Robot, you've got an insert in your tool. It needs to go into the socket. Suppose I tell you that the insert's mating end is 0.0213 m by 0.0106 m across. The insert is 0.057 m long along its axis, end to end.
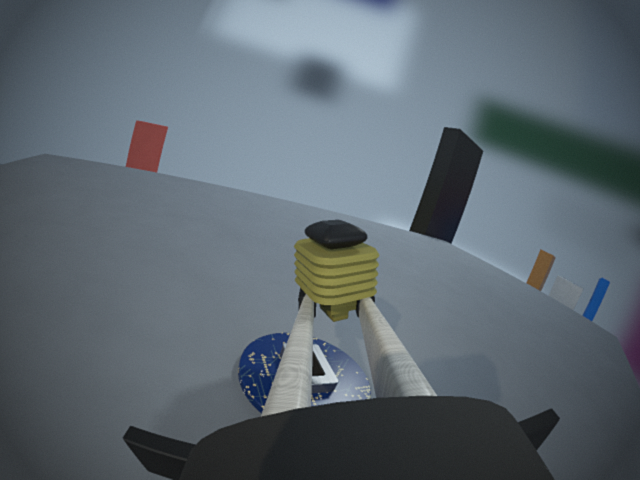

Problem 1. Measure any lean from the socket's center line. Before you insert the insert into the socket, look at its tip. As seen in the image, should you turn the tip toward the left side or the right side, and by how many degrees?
The left side, 17.7 degrees
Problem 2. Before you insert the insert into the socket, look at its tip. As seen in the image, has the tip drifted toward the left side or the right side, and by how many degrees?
The right side, 17.7 degrees
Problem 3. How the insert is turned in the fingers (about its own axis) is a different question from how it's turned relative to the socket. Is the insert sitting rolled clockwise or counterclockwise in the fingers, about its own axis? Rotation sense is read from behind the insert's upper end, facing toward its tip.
Counterclockwise
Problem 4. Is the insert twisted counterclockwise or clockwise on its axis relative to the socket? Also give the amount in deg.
Counterclockwise, 1.4 degrees
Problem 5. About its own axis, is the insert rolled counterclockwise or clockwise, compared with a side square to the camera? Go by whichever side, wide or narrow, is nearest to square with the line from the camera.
Counterclockwise
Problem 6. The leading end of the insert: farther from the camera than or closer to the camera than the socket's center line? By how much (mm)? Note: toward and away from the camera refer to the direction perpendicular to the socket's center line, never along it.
Farther, 17.5 mm
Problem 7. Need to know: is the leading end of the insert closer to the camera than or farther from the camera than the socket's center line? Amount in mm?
Farther, 17.5 mm
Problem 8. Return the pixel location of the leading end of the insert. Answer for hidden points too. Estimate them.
(333, 312)
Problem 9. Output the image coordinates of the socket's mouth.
(309, 362)
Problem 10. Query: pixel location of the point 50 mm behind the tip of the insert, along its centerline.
(334, 234)
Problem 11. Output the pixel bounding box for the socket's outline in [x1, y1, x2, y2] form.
[295, 350, 324, 375]
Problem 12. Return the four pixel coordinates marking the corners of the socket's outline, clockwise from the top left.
(295, 350), (312, 350), (324, 374), (307, 375)
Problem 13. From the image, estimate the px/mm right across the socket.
1.6
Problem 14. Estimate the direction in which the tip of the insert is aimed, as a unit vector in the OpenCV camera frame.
[0.00, 0.97, 0.24]
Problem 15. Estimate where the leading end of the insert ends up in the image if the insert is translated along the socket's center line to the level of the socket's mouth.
(318, 348)
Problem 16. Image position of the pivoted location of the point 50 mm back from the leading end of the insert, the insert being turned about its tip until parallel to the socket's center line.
(361, 238)
